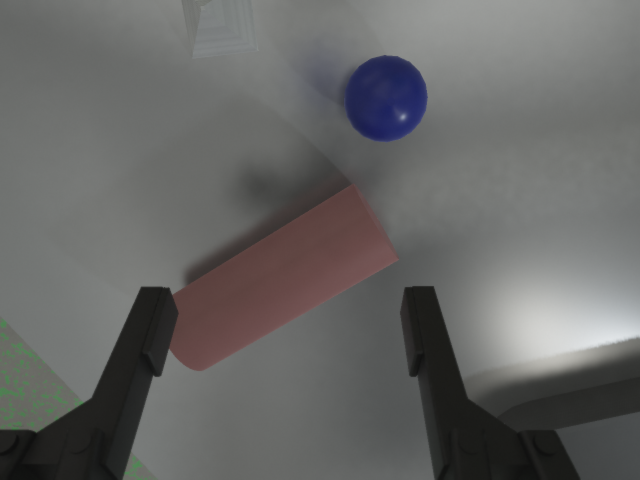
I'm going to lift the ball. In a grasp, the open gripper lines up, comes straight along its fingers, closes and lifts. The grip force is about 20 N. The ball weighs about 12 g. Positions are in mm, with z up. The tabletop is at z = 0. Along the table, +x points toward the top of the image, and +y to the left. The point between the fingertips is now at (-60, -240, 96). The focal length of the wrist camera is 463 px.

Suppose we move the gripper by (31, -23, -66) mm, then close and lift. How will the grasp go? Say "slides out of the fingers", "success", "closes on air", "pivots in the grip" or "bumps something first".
closes on air

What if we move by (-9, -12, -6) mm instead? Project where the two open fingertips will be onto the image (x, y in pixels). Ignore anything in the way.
(224, 319) and (438, 319)

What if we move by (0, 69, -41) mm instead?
(18, 248) and (192, 248)

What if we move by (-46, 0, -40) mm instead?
(218, 359) and (378, 359)

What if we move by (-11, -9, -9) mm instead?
(217, 317) and (424, 316)

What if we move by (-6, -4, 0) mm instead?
(191, 317) and (415, 317)

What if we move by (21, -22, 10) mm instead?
(244, 239) and (506, 239)
